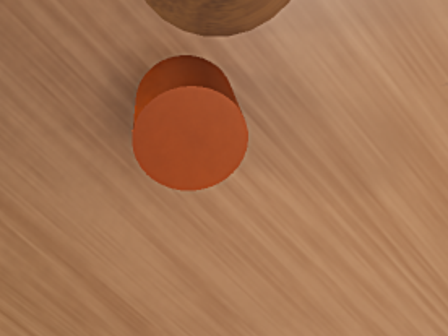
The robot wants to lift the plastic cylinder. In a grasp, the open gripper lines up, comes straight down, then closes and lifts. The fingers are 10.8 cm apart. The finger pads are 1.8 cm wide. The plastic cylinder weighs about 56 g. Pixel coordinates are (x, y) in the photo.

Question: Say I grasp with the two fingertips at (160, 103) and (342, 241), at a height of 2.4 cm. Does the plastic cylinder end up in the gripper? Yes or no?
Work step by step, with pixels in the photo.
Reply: Way in: a finger hits the plastic cylinder at (145, 134).
Answer: No
